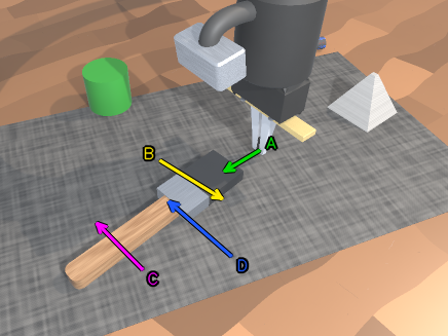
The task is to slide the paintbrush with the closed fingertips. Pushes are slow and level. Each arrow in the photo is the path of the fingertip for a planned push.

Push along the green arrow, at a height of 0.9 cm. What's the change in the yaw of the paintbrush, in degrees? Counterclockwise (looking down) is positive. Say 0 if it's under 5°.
0
